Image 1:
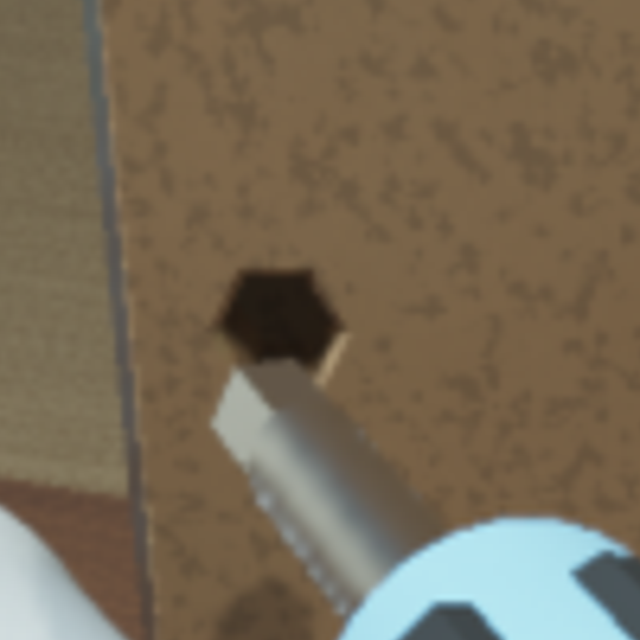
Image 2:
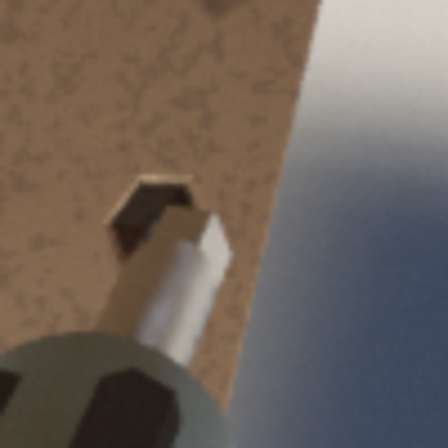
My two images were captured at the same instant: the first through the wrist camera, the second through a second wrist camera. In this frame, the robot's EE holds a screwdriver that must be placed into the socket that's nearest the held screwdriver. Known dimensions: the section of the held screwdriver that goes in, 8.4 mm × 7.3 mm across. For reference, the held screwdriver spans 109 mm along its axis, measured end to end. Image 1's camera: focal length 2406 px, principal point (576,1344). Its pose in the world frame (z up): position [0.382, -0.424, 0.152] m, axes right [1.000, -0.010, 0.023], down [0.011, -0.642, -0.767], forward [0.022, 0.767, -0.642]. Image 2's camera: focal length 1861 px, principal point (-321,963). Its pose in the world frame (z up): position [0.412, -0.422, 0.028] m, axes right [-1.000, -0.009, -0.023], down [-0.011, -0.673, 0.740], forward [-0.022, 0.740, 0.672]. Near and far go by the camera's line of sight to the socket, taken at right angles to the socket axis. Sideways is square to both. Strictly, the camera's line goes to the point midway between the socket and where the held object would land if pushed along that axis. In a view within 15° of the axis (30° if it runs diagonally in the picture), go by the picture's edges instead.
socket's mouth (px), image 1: (278,333)
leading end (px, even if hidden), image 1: (268,413)
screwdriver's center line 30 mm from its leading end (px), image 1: (400,580)
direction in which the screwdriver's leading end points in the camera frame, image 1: [-0.36, -0.61, 0.70]
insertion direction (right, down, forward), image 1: [-0.01, -0.64, 0.77]
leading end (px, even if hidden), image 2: (184,247)
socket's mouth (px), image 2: (157,224)
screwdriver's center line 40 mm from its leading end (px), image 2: (104,428)
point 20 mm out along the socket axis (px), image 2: (202,310)
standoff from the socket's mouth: 11 mm
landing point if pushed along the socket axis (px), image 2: (160,202)
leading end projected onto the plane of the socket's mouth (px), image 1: (281,362)
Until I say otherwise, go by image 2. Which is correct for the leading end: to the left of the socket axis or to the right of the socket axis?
right
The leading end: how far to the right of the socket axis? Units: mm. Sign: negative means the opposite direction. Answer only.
1
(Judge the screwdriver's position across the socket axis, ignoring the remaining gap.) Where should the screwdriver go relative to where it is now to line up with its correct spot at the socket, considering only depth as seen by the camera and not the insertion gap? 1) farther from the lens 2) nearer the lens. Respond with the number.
1
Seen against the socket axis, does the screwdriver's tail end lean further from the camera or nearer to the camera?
nearer
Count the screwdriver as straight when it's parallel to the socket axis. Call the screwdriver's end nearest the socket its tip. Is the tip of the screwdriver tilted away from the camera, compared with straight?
Yes
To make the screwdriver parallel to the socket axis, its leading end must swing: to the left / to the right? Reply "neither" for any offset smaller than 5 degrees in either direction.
left
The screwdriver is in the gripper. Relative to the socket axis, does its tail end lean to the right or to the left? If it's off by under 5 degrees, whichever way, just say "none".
left
